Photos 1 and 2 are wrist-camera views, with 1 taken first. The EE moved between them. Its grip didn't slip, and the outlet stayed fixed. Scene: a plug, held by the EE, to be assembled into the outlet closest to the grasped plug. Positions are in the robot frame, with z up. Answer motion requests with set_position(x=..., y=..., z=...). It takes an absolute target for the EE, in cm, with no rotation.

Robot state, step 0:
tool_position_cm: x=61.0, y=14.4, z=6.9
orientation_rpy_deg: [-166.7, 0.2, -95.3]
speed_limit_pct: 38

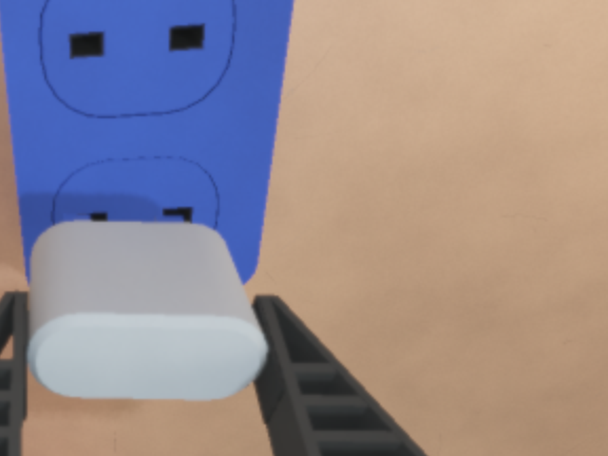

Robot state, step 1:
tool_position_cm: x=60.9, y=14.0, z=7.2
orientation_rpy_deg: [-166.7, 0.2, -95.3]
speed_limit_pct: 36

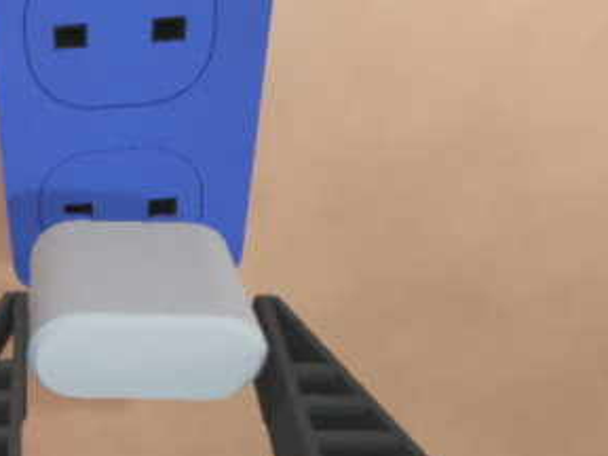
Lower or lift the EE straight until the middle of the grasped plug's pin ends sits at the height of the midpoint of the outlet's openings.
set_position(x=60.9, y=14.0, z=5.7)
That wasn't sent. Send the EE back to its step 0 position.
set_position(x=61.0, y=14.4, z=6.9)
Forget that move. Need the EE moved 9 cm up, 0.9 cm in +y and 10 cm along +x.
set_position(x=70.9, y=14.9, z=16.2)
